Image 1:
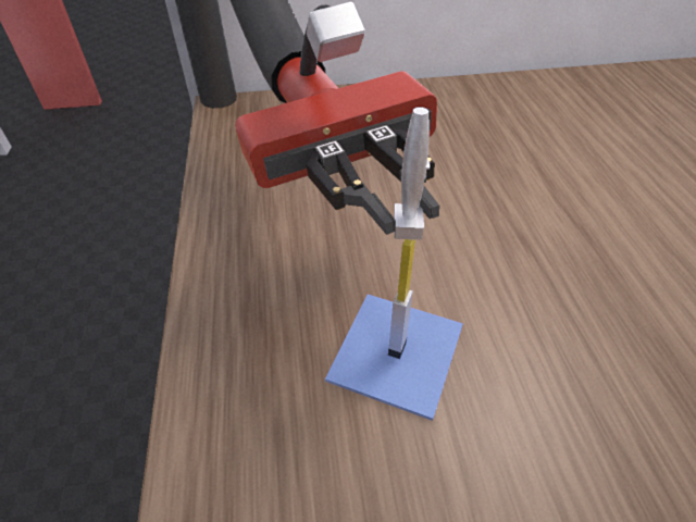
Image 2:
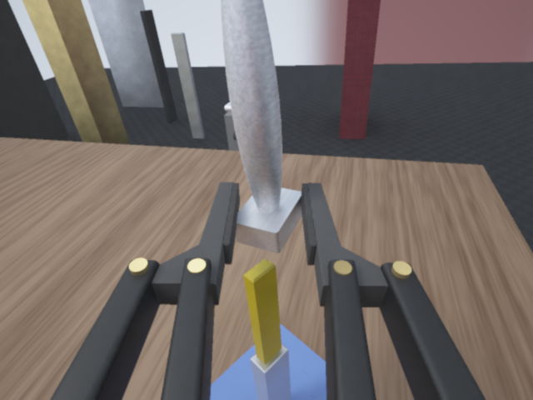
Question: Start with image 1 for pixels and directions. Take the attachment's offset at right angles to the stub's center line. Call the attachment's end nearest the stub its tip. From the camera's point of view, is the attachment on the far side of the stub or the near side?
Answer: The near side
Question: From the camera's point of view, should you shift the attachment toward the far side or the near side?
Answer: The far side
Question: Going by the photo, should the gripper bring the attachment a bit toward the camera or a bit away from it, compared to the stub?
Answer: A bit away from the camera, 7.6 mm.
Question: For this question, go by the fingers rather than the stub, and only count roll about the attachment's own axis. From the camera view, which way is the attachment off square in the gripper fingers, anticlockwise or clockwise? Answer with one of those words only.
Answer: clockwise
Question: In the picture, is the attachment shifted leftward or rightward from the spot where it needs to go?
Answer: It's shifted leftward.
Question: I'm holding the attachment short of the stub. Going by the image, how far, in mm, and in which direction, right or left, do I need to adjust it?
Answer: 1.9 mm, right
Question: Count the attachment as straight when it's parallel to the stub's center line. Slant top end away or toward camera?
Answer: toward
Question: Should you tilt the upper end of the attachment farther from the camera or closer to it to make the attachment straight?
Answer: closer
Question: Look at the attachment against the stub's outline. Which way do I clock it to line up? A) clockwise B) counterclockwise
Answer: A
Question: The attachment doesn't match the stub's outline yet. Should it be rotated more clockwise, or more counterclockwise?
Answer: It should be rotated more clockwise.
